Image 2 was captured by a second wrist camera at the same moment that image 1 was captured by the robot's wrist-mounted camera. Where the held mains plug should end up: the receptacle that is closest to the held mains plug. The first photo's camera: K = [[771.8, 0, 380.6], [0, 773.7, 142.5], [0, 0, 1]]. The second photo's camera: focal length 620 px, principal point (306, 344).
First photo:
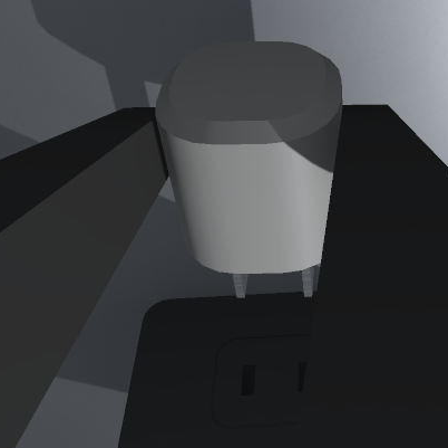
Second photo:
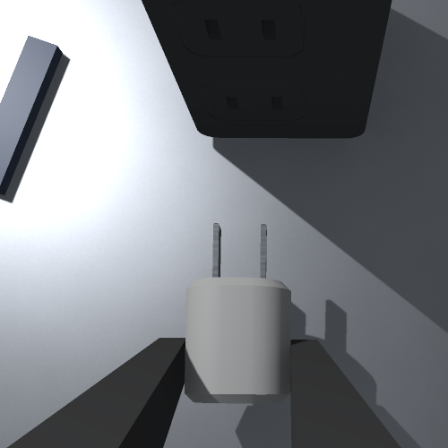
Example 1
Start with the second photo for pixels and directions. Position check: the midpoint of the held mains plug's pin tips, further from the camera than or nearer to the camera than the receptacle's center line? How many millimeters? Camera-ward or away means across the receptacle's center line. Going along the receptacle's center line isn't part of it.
Nearer, 3 mm

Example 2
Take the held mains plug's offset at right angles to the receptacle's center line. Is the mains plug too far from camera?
No

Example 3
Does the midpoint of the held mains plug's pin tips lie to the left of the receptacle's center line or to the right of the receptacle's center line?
Left

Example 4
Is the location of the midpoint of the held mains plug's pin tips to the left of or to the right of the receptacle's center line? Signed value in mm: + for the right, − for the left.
-3

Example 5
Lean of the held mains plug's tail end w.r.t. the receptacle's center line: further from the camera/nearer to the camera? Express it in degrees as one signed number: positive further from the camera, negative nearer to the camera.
1

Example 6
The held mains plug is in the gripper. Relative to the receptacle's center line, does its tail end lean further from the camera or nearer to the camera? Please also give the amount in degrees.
Further, 1°
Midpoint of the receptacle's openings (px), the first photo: (276, 378)
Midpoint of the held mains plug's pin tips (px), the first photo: (276, 285)
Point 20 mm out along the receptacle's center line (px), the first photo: (268, 324)
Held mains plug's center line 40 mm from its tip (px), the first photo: (254, 120)
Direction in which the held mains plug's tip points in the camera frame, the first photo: [0.00, 0.77, 0.63]
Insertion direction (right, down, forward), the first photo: [0.00, 0.76, 0.65]
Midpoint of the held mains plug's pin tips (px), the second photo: (240, 225)
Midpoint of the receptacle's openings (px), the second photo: (255, 103)
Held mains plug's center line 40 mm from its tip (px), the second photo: (238, 372)
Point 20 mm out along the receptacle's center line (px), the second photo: (253, 171)
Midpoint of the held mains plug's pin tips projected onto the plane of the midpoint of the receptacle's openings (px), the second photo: (242, 97)
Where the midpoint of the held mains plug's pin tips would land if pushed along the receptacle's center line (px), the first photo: (290, 389)

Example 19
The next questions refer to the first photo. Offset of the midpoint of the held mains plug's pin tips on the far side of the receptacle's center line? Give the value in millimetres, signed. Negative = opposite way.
-4

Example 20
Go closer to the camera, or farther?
Farther.
